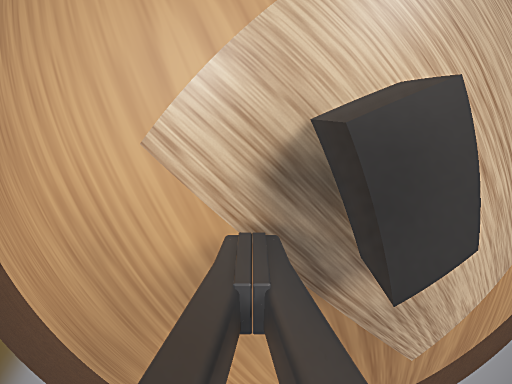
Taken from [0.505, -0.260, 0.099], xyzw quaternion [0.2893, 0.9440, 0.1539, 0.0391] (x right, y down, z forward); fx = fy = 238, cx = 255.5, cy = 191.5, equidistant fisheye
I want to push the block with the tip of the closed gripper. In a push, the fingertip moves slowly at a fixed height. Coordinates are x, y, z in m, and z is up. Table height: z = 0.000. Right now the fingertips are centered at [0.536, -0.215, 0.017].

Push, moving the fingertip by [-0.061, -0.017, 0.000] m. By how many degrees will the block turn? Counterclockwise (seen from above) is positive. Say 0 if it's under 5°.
-32

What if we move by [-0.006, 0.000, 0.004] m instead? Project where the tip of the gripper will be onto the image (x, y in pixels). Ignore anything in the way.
[264, 255]

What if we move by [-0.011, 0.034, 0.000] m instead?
[312, 292]

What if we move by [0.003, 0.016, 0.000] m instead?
[267, 284]

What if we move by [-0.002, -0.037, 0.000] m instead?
[199, 180]
